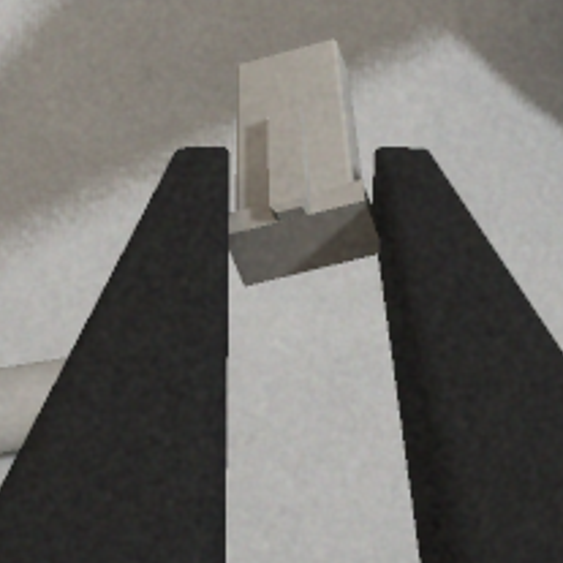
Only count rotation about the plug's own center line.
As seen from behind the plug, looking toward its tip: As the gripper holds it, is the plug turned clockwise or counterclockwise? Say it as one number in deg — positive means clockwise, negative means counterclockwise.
-18
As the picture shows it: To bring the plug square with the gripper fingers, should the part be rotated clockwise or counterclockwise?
Clockwise
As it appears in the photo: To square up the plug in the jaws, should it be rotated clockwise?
Yes
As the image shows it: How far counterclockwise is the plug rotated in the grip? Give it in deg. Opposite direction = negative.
18
